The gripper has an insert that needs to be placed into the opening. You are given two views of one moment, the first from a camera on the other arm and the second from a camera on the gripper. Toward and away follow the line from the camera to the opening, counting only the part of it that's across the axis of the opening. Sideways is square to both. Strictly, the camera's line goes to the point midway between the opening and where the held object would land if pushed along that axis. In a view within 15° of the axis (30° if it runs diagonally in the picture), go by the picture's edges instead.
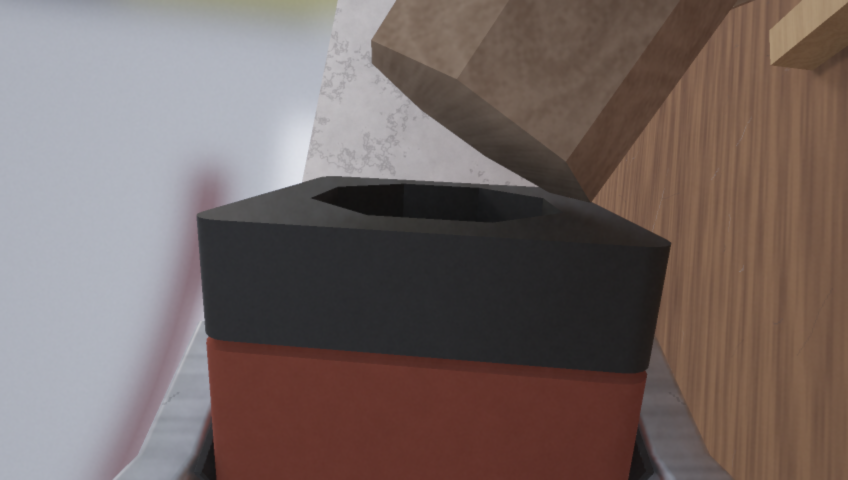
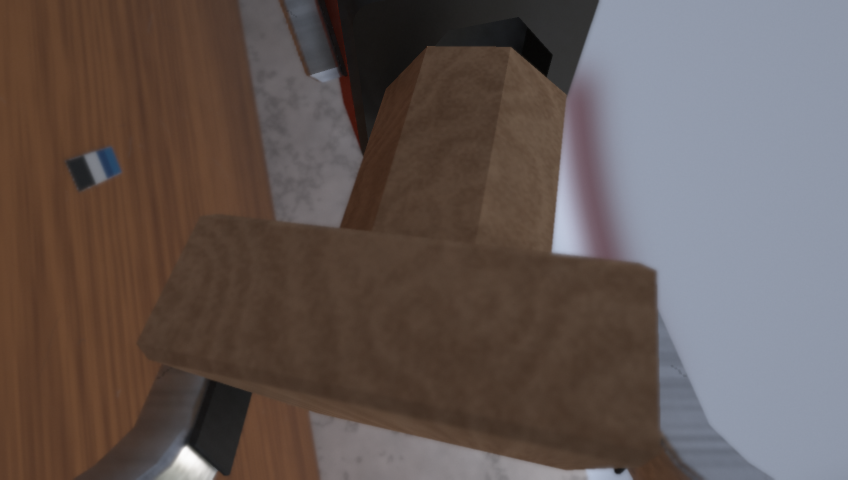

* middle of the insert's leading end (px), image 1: (475, 129)
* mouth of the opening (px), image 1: (436, 198)
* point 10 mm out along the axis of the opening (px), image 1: (441, 116)
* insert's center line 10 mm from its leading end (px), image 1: (526, 53)
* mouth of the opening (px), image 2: (474, 99)
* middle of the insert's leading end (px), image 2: (474, 118)
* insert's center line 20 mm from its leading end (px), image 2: (452, 223)
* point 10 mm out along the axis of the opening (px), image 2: (497, 135)
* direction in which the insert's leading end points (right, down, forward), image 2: [0.21, -0.88, 0.43]
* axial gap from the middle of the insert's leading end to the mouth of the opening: 8.6 mm
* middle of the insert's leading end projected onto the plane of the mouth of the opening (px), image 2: (455, 86)
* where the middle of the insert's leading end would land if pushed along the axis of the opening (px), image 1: (469, 204)
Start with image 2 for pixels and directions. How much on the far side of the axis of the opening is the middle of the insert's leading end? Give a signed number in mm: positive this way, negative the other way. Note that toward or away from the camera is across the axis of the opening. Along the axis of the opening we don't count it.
-5.3
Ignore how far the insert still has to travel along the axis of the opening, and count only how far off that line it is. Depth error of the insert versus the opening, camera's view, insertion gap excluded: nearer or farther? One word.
nearer
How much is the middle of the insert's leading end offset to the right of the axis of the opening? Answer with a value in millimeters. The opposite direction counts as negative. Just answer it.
-1.7
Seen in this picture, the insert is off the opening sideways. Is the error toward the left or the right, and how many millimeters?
Toward the left, 1.7 mm
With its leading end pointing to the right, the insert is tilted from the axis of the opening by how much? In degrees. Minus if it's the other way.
31
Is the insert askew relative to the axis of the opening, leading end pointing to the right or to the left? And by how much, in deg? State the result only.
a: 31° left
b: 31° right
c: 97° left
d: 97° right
b
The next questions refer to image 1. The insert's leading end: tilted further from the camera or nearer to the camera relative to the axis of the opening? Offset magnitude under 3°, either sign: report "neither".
nearer
